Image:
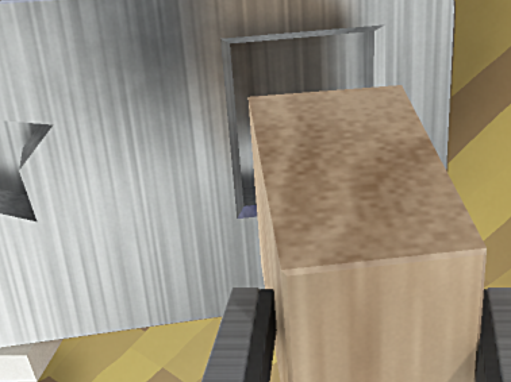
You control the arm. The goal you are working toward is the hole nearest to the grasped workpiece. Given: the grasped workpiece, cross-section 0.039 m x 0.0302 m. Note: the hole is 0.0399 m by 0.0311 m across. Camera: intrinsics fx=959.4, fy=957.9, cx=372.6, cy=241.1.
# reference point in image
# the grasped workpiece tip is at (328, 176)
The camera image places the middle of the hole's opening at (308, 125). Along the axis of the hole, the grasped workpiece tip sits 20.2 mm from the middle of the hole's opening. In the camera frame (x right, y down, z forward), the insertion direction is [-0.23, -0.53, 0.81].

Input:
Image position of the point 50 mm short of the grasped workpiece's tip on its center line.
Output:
(372, 323)

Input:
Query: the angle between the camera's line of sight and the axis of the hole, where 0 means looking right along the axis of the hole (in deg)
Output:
27.7°

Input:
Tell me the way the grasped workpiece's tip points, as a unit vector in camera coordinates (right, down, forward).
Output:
[-0.19, -0.54, 0.82]

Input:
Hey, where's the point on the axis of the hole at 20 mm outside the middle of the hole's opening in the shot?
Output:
(325, 168)

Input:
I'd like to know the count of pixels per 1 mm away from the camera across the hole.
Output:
4.0

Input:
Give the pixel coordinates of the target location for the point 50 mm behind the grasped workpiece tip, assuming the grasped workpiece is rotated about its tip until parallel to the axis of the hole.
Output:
(385, 322)

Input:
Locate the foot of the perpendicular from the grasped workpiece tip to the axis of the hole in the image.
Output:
(325, 168)

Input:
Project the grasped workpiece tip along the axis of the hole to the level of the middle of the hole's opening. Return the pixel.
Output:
(310, 133)

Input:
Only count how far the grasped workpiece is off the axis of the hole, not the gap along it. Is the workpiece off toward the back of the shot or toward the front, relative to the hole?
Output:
Toward the back

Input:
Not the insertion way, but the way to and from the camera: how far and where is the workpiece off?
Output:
2.0 mm too far from the camera

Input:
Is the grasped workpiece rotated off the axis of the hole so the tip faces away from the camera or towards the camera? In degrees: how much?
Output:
away, 0.9°

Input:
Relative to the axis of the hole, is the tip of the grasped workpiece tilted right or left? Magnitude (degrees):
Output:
right, 2.3°

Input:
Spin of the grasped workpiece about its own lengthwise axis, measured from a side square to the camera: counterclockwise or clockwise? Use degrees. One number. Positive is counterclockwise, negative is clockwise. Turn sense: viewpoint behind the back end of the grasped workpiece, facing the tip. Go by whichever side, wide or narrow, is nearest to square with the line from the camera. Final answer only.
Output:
-13.3

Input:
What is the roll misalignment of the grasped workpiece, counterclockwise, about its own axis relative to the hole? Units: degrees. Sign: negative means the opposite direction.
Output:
0.0
